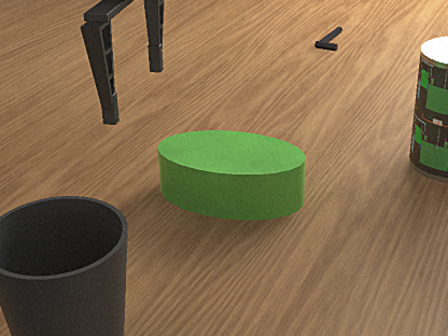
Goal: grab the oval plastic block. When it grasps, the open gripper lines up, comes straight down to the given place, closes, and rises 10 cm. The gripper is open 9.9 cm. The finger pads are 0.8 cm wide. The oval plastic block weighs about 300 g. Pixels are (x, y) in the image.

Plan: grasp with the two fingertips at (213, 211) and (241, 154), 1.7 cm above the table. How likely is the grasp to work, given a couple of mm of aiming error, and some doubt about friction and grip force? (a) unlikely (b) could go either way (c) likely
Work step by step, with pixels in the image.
Way in: clear.
The fingers overlap it by 2.6 cm from their tips.
Width at the pads: 7.5 cm
Once gripped, the pads press on it head-on.
Weight: about 300 g
Center of mass: (230, 173), 0.1 cm horizontally from the middle of where it's gripped
The pads can hold that.
Answer: c
